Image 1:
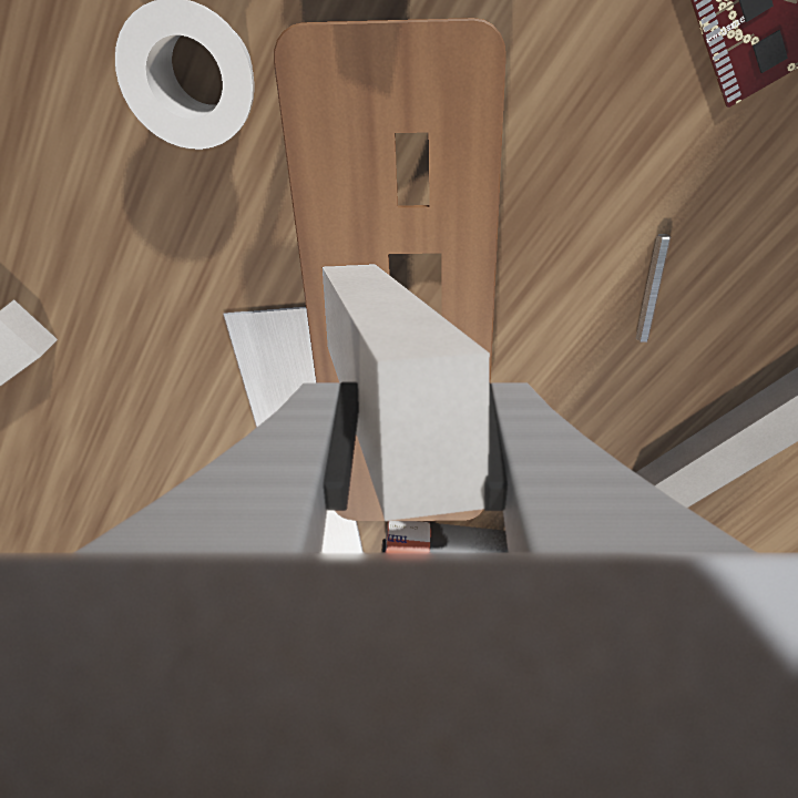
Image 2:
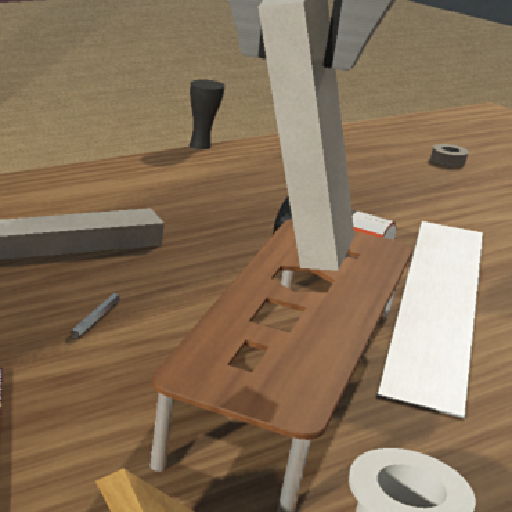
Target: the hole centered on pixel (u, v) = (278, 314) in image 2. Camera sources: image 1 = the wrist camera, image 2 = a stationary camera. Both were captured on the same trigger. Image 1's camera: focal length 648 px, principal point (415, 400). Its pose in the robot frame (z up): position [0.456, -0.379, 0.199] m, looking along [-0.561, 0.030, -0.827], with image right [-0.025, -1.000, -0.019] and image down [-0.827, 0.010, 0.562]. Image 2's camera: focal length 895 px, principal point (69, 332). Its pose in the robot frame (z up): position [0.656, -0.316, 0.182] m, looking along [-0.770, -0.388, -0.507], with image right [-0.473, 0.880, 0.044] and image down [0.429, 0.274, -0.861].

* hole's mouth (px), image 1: (415, 289)
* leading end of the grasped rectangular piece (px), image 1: (351, 306)
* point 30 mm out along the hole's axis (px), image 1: (413, 342)
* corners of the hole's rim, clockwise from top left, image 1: (387, 254), (441, 253), (441, 322), (391, 323)
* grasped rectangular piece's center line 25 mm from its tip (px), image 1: (365, 328)
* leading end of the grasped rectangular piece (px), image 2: (327, 251)
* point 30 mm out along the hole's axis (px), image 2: (292, 234)
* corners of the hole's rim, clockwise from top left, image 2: (267, 296), (306, 307), (289, 332), (248, 321)
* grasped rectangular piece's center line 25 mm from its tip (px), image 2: (318, 183)
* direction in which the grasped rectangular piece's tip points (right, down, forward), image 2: [0.28, 0.76, 0.59]
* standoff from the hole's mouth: 32 mm
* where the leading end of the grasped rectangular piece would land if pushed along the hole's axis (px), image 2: (309, 338)
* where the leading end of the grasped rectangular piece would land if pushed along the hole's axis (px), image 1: (363, 254)

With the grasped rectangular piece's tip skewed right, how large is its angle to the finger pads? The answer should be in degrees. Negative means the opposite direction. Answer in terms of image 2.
11.6

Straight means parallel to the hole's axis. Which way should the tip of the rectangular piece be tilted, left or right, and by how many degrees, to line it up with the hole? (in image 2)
Left, 15.7 degrees

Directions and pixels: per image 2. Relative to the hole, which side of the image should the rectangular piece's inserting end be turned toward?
Left

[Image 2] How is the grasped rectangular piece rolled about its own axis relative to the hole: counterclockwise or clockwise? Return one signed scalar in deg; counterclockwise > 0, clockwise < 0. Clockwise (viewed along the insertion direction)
-1.4

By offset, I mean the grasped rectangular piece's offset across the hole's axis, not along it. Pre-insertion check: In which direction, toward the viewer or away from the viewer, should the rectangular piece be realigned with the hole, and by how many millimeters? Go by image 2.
Away from the viewer, 13 mm

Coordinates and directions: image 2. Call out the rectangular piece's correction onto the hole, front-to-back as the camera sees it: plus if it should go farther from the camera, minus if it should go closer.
+13 mm

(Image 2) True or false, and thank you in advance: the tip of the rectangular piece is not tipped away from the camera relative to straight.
False

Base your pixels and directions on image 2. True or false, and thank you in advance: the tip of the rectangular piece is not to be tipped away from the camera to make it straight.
True

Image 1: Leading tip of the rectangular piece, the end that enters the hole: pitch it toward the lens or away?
Toward the lens

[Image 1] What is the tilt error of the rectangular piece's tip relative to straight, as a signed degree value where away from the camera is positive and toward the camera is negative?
+17.6°

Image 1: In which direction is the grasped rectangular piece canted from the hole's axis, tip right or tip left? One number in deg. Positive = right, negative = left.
-10.3

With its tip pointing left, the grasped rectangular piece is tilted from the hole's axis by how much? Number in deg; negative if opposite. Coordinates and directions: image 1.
10.3
